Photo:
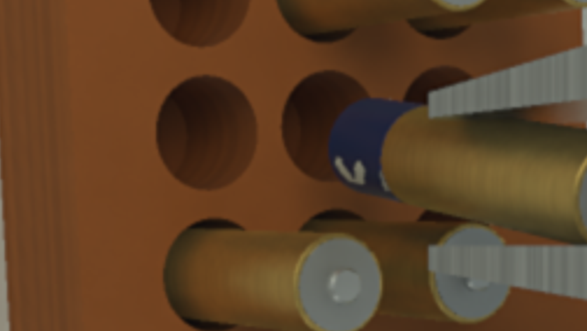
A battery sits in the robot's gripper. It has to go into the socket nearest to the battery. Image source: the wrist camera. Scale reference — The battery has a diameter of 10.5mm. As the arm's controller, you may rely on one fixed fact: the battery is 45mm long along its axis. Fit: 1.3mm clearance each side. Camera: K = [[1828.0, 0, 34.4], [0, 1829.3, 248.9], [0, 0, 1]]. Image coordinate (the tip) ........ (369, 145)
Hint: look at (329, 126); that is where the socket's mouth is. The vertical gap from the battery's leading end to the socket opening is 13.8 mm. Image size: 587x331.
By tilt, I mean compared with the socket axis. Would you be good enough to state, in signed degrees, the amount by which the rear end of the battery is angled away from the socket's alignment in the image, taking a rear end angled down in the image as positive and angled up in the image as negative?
+7°
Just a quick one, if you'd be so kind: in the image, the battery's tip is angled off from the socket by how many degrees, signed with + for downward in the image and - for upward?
-7°
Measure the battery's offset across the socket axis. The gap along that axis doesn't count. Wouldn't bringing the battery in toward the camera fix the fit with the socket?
No
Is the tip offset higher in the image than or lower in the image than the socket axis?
Lower
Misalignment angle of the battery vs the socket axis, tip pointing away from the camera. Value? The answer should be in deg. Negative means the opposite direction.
+3
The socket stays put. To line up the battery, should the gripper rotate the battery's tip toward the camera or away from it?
Rotate the tip 3° toward the camera.
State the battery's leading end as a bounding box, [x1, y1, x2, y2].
[328, 99, 409, 190]
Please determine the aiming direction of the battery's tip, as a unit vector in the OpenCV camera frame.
[-0.34, -0.15, 0.93]
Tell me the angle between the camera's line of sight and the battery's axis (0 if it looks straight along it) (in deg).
31°
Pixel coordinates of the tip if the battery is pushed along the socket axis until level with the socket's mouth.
(303, 148)
